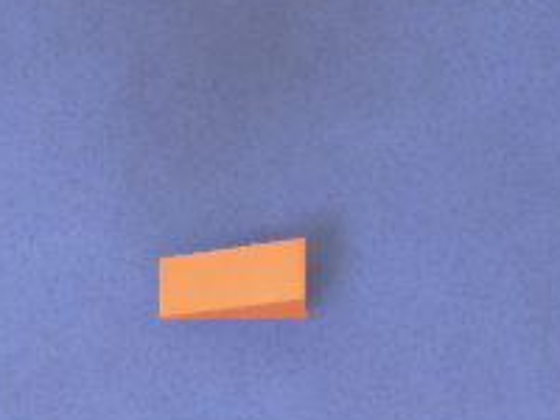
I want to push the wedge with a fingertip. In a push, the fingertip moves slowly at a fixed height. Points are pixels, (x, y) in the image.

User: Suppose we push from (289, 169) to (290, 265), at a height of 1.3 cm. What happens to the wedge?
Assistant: It slides, and turns clockwise by about 25° (seen from above).
